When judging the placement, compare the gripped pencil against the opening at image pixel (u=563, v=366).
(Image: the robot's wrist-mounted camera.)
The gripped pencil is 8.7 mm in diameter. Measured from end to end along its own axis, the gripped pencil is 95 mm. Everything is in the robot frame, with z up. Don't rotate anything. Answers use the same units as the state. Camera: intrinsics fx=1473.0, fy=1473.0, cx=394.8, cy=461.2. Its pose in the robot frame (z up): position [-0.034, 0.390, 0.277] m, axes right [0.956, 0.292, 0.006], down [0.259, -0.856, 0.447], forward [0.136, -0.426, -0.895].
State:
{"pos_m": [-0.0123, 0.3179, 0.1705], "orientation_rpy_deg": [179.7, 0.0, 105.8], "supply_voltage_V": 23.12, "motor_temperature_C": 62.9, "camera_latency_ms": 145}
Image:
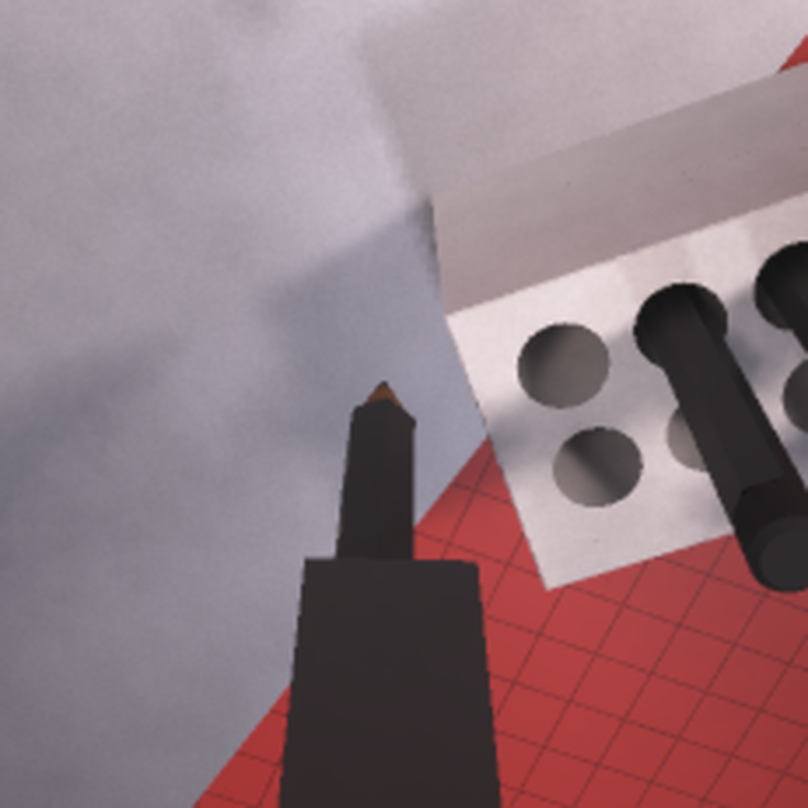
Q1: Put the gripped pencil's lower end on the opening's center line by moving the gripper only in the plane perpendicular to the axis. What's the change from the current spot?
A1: [0.0239, 0.0049, 0.0000]

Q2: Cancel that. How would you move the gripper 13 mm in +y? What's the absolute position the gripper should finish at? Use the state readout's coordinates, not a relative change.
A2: [-0.0123, 0.3309, 0.1705]
